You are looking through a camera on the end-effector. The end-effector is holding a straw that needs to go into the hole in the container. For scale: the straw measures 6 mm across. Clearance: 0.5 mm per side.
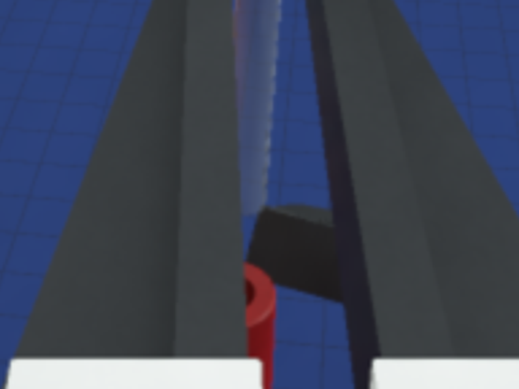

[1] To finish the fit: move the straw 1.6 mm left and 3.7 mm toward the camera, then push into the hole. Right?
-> Not yet. Tilt the straw's top 2.2° toward the camera, pivoting on its tip. Then make that move, and guide it straight in.

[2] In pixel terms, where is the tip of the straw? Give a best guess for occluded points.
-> (244, 201)

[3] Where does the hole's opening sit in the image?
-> (231, 292)

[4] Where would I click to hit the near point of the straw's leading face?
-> (244, 215)

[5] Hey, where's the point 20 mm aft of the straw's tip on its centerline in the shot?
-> (252, 87)

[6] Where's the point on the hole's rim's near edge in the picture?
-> (231, 310)

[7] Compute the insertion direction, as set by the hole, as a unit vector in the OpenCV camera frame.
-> [0.00, 0.87, 0.49]

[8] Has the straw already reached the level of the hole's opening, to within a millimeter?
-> No

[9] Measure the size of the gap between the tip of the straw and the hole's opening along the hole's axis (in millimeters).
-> 14.3
